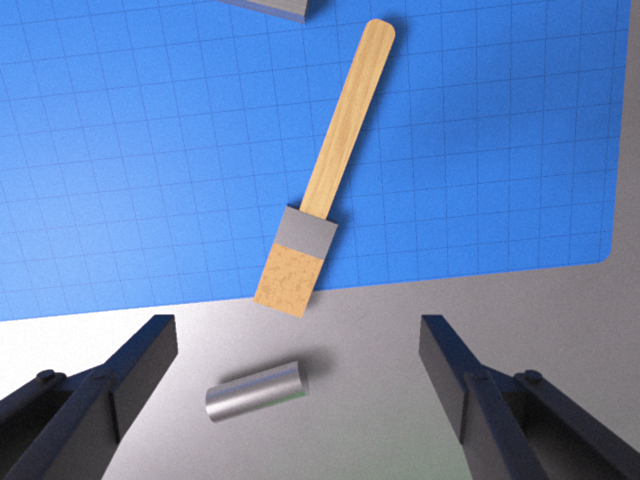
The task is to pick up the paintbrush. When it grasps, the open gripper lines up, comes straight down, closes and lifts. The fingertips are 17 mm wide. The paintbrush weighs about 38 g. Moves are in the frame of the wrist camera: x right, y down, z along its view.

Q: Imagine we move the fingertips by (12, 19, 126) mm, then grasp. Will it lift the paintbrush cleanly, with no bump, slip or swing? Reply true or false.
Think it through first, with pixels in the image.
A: Open fingertips: (256, 319) and (392, 319)
Their height above the table: 8 mm
Way in: clear.
The fingers overlap it by 4 mm from their tips.
They only catch its edge, so the first finger pushes it aside.
Answer: false
